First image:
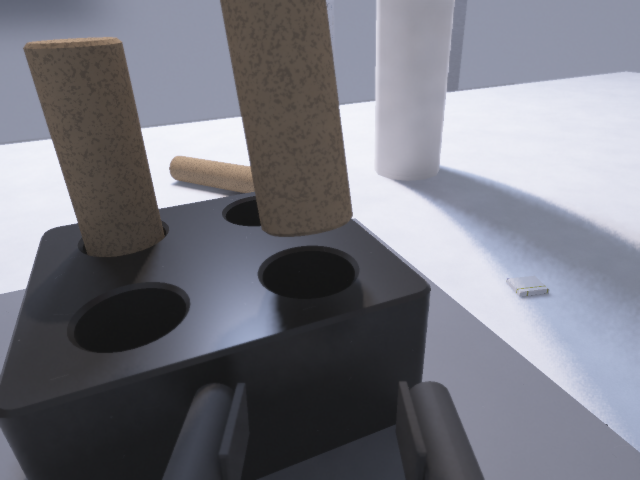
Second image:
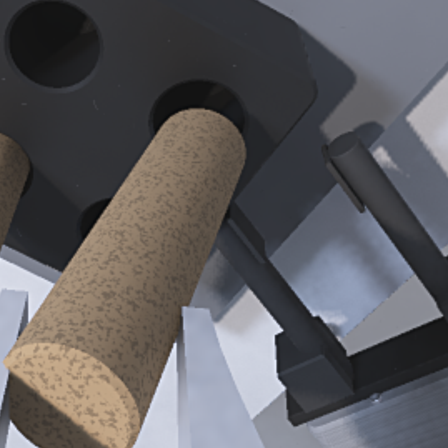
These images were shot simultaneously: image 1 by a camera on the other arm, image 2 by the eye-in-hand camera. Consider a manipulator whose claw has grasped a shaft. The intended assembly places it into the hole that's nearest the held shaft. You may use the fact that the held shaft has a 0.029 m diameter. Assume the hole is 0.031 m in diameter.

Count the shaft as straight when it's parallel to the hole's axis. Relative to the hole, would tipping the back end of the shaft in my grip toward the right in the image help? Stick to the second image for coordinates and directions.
Yes

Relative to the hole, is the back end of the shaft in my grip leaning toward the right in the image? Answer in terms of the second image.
No

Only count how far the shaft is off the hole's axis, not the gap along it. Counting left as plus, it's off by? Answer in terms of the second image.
-0.8 mm

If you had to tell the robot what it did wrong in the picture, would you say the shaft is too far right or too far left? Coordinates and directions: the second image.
I'd say it's too far right.

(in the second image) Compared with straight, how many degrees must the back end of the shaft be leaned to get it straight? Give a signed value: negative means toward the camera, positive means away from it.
+6°

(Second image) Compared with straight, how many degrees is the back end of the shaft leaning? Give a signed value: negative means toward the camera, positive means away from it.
-6°
